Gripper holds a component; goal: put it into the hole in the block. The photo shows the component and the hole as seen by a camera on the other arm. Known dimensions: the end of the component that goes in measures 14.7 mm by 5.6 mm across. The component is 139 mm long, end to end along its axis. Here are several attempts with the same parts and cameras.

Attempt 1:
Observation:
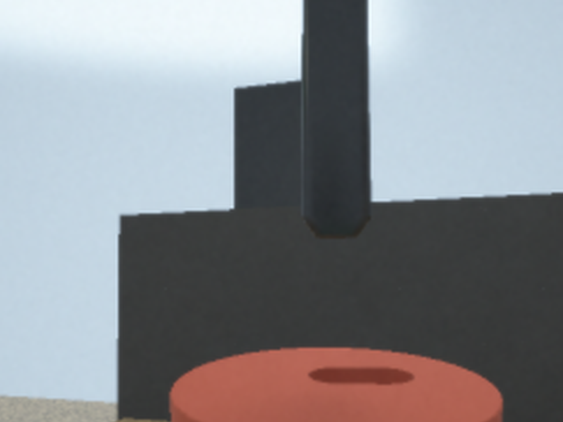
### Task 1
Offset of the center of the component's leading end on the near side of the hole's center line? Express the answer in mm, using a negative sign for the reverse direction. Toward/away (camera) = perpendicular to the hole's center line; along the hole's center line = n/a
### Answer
-2.8

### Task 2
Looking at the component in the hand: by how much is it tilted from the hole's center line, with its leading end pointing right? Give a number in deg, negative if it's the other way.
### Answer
+1

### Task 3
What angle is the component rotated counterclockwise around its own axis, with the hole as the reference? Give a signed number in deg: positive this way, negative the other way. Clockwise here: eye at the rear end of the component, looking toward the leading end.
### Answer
-3

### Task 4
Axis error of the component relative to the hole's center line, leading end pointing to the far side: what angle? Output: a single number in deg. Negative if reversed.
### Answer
-15
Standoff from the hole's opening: 28.5 mm

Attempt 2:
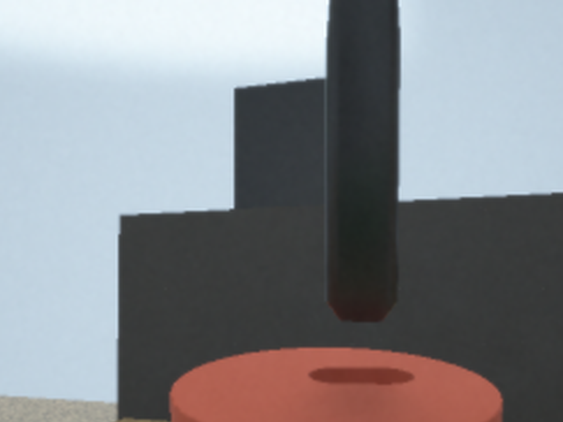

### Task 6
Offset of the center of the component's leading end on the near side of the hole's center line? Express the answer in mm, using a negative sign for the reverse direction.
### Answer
0.0

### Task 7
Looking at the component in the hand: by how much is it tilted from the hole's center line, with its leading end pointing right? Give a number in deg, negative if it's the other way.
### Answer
0

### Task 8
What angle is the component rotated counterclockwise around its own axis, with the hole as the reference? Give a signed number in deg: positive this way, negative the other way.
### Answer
0

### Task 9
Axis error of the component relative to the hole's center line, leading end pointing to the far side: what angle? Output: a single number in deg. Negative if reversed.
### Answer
0
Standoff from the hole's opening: 11.5 mm

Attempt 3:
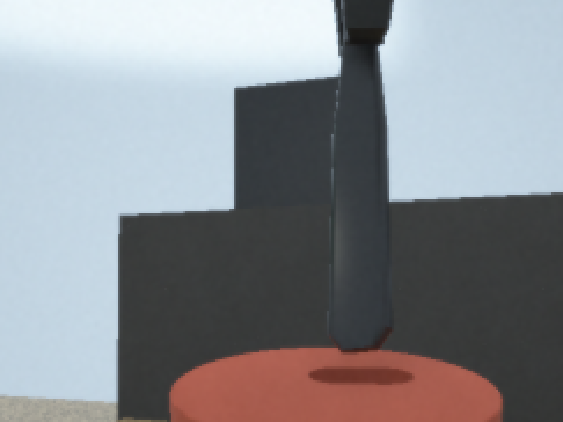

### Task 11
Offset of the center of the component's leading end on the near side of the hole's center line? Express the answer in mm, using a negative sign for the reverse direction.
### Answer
-5.6

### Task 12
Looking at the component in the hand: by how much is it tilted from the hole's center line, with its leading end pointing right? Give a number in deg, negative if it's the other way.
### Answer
0

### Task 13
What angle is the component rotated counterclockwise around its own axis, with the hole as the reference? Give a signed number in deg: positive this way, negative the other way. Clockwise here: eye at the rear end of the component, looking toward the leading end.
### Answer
-29

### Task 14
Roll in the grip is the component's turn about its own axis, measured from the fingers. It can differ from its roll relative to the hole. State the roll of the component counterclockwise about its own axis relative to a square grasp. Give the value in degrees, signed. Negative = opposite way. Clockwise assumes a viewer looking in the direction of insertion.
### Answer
-29

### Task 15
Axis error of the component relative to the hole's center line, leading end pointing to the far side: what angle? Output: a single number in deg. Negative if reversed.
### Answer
-31
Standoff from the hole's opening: 3.9 mm

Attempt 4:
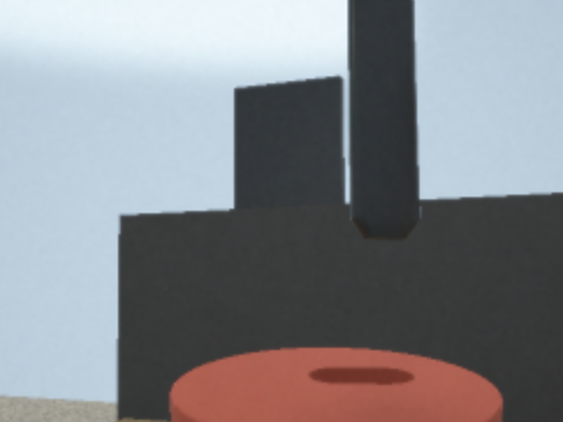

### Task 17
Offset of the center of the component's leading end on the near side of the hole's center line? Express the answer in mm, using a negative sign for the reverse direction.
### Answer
-2.8

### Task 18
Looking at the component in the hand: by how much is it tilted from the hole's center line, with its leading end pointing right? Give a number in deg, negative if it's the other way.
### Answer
+1

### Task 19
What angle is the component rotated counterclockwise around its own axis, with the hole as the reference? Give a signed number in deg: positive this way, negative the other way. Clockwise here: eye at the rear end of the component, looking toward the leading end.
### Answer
+9

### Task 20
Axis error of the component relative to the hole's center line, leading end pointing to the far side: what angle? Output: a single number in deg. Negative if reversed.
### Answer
-13
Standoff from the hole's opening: 28.2 mm

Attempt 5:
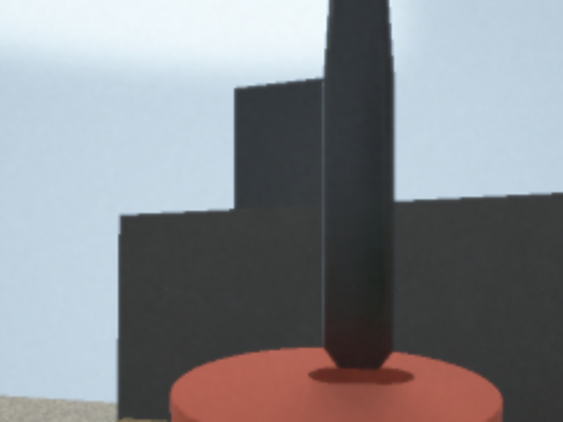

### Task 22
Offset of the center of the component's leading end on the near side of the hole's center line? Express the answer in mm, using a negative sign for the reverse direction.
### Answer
+2.5

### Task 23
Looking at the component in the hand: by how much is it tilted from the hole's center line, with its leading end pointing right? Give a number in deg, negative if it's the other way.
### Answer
0

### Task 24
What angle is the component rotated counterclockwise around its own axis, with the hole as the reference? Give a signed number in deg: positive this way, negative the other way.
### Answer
-14

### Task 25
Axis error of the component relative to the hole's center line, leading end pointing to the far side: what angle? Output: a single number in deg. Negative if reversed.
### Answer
-4
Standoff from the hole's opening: 2.3 mm

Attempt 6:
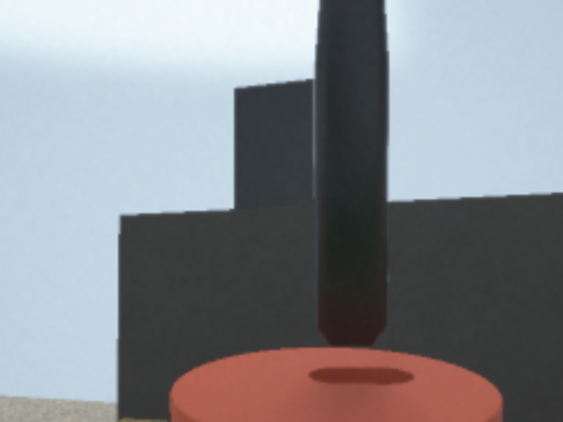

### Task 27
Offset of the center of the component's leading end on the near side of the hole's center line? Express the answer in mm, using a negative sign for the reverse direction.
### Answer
+0.9

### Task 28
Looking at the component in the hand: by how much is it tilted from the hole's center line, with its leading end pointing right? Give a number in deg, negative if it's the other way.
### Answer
0

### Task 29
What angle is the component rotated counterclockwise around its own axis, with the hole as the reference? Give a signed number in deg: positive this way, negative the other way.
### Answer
0

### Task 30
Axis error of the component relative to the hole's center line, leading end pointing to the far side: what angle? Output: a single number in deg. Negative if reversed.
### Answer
0
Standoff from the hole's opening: 6.6 mm

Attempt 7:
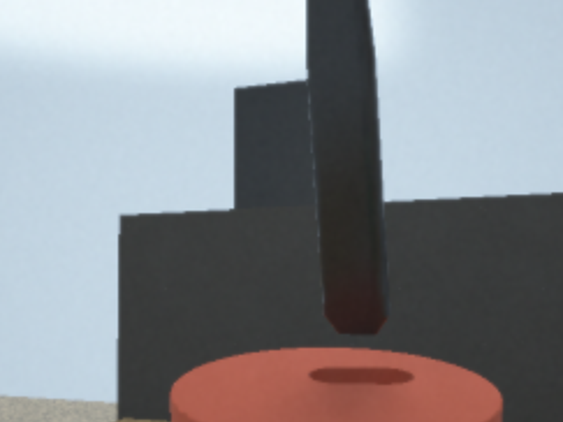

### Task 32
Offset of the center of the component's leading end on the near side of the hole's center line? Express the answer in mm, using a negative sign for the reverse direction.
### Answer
-3.3

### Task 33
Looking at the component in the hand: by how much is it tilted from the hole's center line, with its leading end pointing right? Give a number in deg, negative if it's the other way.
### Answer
+4

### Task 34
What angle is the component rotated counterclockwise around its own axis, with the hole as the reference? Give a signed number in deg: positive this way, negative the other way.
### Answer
-28

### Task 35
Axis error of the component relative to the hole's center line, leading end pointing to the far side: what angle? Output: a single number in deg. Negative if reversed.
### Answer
+3
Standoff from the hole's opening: 8.2 mm

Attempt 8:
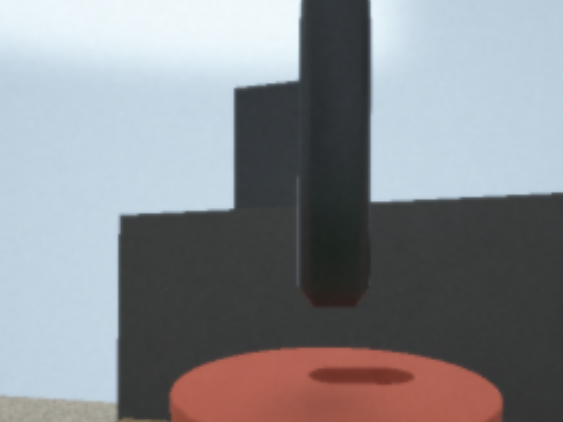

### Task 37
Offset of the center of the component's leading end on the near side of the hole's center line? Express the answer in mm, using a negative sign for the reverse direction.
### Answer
+0.7

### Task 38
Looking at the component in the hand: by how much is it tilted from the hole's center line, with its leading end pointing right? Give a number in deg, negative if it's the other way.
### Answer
0

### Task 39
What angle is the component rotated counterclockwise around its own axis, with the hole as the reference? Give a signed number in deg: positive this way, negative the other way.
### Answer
+2

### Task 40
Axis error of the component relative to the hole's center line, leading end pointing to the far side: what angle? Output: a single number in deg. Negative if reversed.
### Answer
-3
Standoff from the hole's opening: 14.5 mm
